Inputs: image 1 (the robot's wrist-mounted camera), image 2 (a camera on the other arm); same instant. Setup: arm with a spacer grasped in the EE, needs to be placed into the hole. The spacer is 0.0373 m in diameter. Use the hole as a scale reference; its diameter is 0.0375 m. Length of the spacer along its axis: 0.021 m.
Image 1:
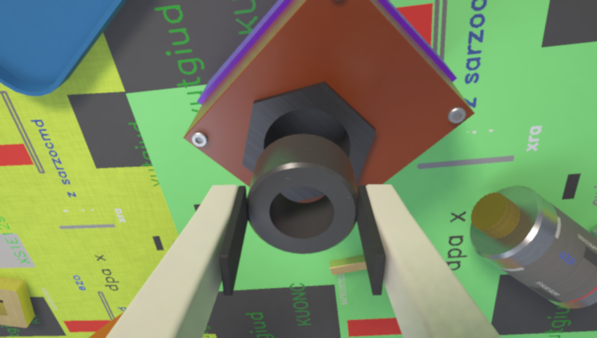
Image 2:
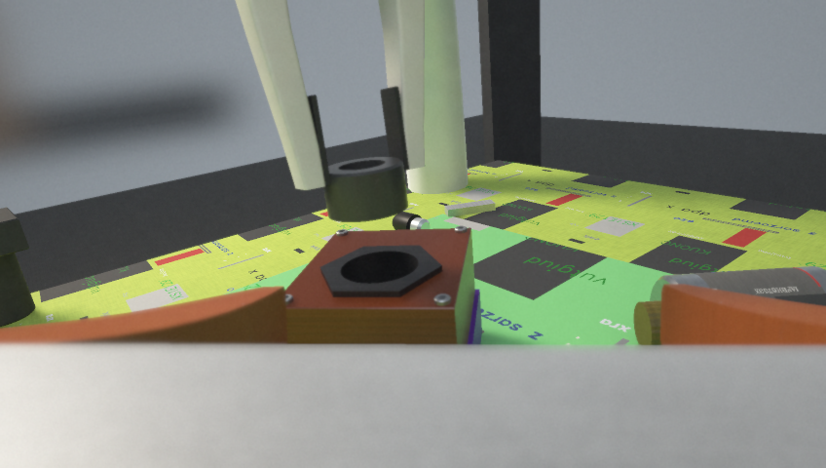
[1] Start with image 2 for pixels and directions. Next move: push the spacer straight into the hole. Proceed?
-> No. Shift the spacer 1.8 mm to the right and 2.4 mm nearer to the camera. Then slide it straight in.
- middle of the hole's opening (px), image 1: (306, 148)
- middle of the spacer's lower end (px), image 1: (303, 179)
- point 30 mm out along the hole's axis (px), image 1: (305, 189)
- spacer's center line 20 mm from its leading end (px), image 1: (301, 211)
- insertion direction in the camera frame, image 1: [0.04, -0.54, 0.84]
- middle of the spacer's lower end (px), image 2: (368, 209)
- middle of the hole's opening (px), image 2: (379, 266)
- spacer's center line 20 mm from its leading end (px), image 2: (362, 167)
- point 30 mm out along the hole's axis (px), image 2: (372, 206)
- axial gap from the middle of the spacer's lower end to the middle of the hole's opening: 27.8 mm
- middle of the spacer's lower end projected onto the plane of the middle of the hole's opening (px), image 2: (375, 264)
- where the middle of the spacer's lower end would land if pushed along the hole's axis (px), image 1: (305, 142)
